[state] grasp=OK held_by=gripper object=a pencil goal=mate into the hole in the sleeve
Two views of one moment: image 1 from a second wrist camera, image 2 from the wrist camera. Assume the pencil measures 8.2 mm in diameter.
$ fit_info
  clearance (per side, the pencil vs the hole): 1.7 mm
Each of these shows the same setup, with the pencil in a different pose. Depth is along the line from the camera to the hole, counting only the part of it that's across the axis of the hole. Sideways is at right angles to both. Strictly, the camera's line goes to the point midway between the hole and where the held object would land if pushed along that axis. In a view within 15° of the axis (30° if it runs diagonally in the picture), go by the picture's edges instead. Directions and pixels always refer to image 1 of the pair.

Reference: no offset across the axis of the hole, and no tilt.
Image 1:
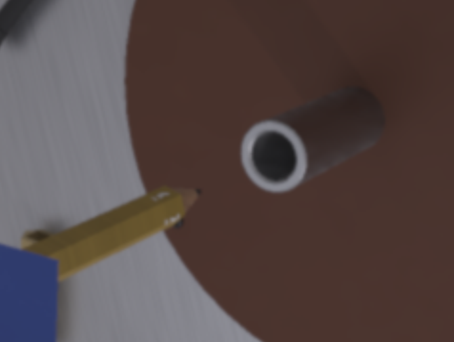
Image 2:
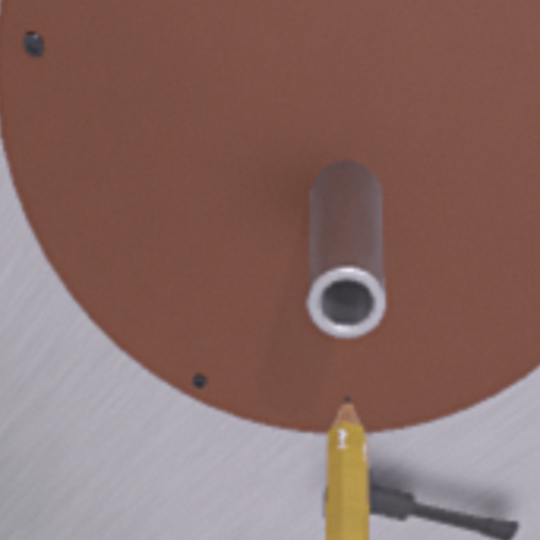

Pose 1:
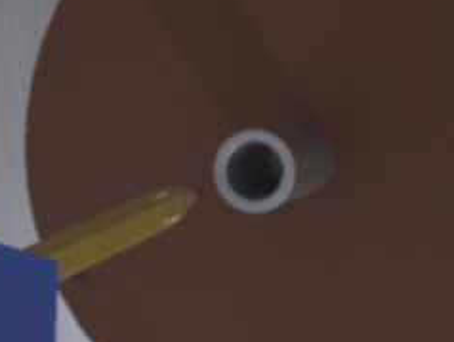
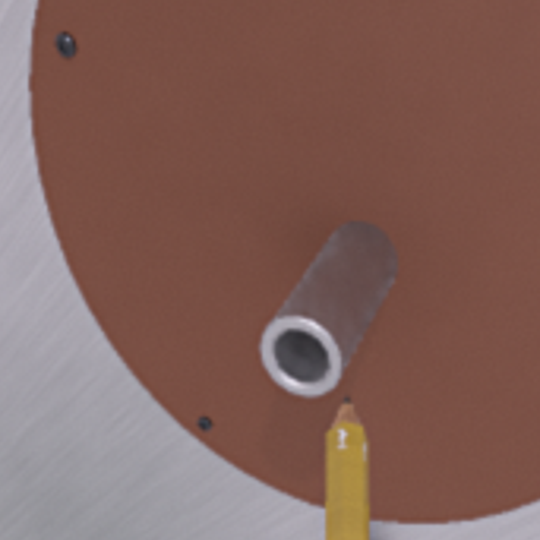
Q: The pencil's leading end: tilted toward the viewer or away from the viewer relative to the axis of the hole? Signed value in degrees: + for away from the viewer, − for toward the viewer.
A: -18

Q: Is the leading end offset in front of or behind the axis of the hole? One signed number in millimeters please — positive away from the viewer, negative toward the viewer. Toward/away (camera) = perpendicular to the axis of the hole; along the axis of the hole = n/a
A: 11.8

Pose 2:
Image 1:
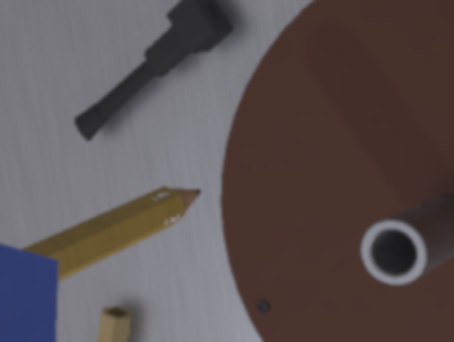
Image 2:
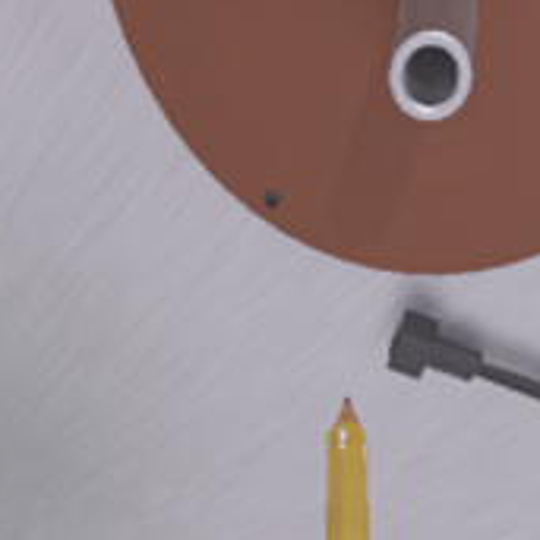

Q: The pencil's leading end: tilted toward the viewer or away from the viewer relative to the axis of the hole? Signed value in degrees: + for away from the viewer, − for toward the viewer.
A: -4

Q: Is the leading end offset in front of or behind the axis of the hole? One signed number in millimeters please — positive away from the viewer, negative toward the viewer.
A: 3.7

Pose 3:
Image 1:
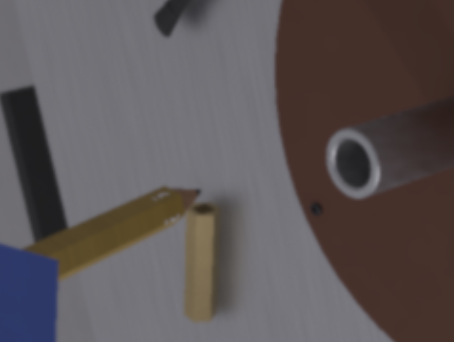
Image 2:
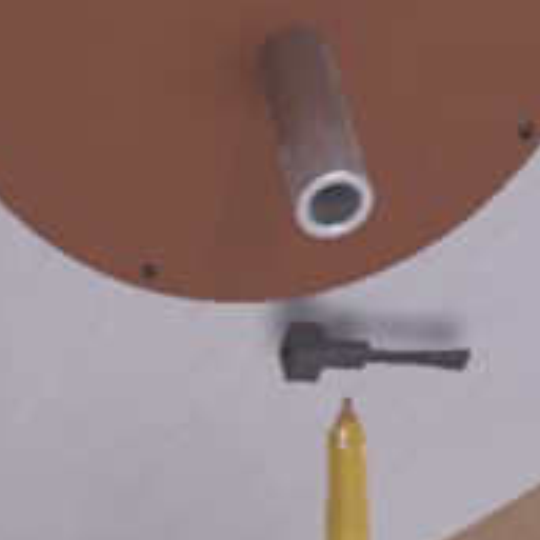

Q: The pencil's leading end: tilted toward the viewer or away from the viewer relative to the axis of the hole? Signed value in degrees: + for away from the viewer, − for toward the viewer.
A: 19

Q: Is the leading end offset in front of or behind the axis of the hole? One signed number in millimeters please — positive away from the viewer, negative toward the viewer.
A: -6.9

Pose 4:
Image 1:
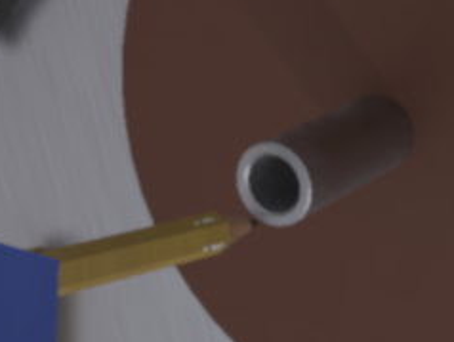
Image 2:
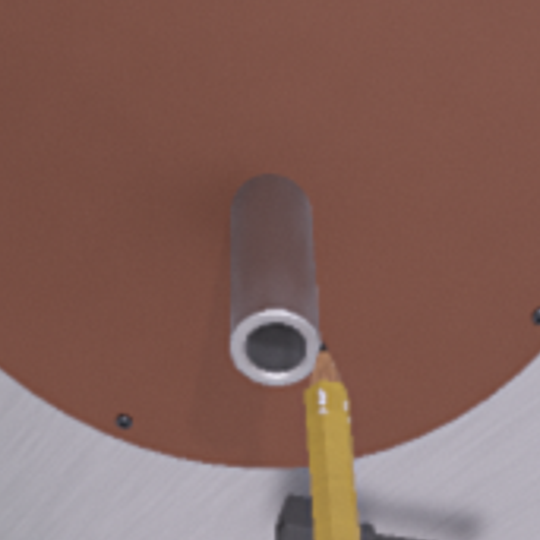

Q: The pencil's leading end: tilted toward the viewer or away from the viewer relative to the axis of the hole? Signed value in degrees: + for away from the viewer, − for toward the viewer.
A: -6

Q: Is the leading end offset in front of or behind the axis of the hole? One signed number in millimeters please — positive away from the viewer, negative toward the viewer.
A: 7.3
